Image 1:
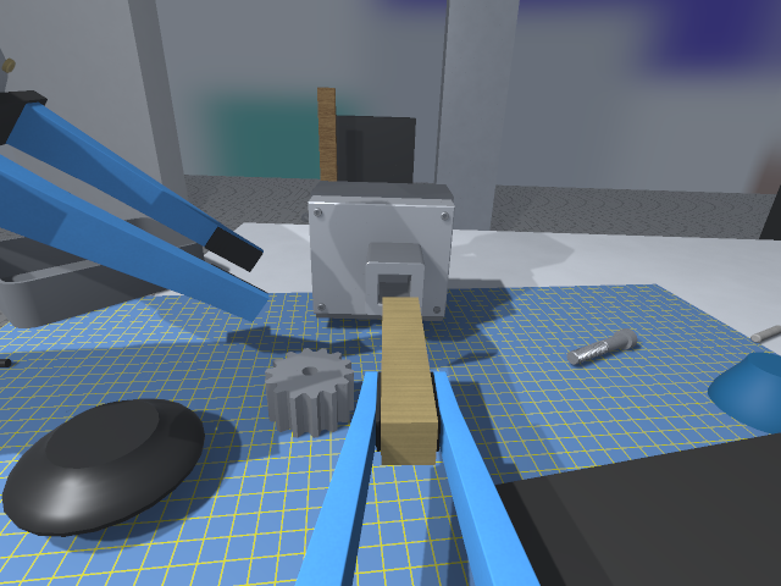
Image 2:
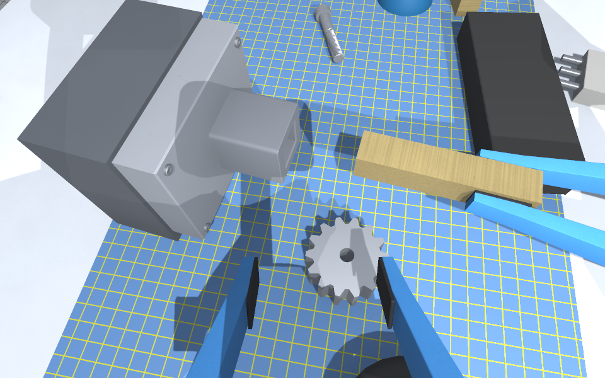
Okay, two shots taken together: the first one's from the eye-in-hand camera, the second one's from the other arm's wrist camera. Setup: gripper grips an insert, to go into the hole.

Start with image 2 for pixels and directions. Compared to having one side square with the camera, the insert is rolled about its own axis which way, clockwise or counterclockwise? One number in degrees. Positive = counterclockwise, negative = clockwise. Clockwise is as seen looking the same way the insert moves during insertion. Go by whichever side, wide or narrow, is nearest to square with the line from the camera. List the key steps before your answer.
Across its tip, its midline runs from [354, 167] to [362, 139]
Square to the camera, that would run from [354, 169] to [362, 136]
So it's rolled about 31° clockwise
Answer: -31

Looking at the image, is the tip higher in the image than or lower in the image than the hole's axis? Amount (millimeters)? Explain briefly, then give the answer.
Tip at [358, 153], hole at [290, 144]
Gap along the axis ≈ 33.8 mm
Pushed straight in, it lands at [291, 136]
Its miss has a component of 7.8 px toward the top of the picture
Scale that way ≈ 2.03 px/mm
Offset = 7.8 / 2.03 = 3.8 mm
Answer: Higher, 3.8 mm

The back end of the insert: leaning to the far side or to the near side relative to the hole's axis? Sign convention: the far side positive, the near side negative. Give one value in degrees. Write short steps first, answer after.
If it were straight, the insert would be seen about 87° from end-on
It's seen about 88° from end-on
Its back end leans 88 - 87 = 1° to the far side, so its tip points to the near side
Answer: +1
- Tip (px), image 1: [400, 313]
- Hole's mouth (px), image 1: [394, 290]
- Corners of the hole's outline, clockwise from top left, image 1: [378, 275], [411, 276], [409, 305], [378, 304]
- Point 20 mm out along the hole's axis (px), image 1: [394, 307]
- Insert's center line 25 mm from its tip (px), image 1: [402, 342]
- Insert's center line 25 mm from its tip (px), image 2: [410, 165]
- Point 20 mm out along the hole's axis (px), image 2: [329, 154]
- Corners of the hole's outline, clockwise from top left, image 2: [294, 121], [296, 140], [286, 167], [283, 149]
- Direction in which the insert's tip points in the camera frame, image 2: [-0.96, -0.25, 0.15]
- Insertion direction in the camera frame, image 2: [-0.95, -0.25, 0.17]
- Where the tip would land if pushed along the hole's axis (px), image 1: [398, 283]

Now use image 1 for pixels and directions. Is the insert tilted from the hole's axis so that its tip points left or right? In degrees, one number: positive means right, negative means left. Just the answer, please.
0

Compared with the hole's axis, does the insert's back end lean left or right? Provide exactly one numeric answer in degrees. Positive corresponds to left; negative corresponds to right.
0
